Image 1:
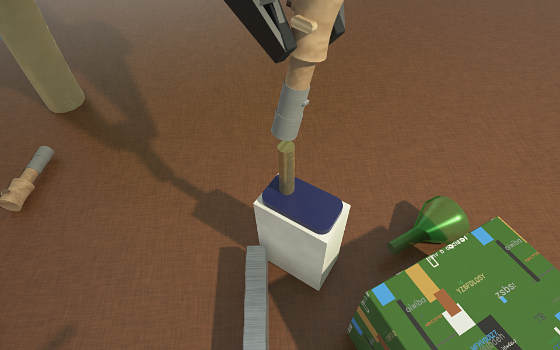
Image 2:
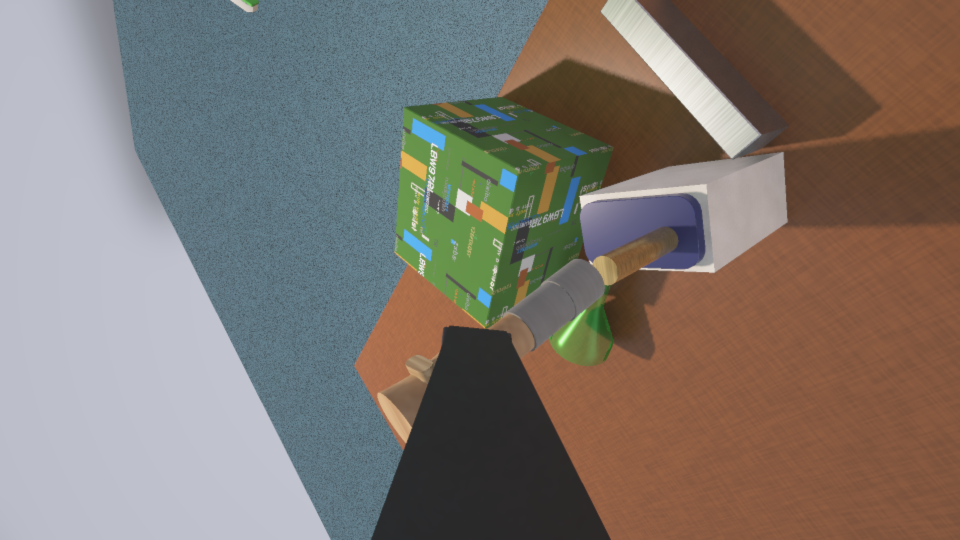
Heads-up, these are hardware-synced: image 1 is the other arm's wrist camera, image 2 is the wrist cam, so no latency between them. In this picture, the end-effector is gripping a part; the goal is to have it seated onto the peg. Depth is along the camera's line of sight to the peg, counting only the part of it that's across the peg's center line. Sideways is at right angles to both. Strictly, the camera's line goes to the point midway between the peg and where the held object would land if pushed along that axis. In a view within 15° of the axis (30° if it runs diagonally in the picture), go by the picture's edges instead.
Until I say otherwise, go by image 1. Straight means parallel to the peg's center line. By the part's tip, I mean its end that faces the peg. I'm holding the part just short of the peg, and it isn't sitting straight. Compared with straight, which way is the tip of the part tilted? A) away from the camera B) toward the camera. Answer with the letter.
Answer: B
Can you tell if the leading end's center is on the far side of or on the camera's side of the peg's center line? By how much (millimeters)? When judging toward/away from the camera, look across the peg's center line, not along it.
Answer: camera's side, 0.4 mm
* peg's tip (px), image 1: [286, 146]
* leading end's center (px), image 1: [284, 133]
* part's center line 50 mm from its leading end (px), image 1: [305, 52]
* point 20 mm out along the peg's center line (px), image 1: [285, 122]
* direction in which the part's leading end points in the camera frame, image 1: [-0.20, 0.71, 0.67]
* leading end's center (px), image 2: [586, 278]
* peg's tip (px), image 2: [604, 270]
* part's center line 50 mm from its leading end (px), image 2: [478, 364]
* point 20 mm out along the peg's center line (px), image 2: [570, 288]
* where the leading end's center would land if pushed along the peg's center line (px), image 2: [606, 268]
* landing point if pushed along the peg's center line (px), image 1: [284, 147]
